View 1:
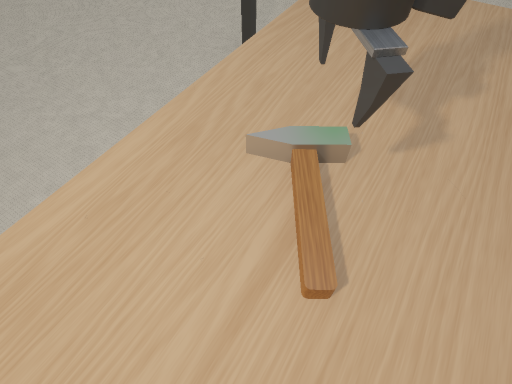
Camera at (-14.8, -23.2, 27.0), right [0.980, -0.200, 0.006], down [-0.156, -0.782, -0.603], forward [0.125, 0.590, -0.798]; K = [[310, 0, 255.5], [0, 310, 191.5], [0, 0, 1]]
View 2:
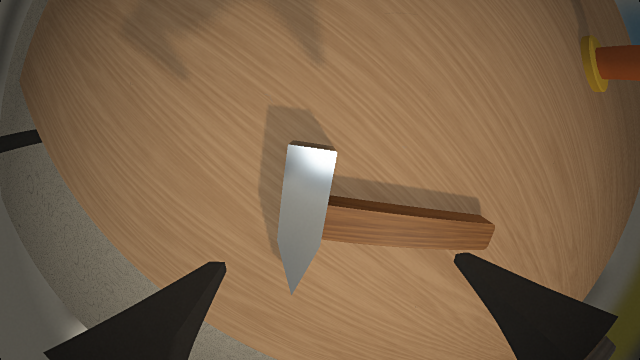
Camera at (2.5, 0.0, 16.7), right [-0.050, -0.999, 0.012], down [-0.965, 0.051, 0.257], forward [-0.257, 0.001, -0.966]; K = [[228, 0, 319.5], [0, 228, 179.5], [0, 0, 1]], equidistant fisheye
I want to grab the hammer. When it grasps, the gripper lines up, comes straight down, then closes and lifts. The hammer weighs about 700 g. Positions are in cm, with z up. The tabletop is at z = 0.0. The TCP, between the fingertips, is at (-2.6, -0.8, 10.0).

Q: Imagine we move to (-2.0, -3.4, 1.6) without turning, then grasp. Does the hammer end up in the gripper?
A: No.

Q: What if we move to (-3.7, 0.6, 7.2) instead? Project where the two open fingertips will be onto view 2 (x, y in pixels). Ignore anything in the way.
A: (225, 249) and (399, 248)

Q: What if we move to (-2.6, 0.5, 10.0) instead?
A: (197, 263) and (427, 262)

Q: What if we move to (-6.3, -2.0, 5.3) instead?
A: (283, 269) and (421, 262)

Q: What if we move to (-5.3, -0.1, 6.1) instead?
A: (248, 264) and (402, 261)

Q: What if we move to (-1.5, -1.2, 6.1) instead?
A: (255, 202) and (426, 199)

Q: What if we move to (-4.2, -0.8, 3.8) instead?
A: (264, 228) and (402, 226)

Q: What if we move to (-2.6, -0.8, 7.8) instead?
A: (242, 238) and (432, 233)

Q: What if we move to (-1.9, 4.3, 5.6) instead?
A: (175, 207) and (324, 210)
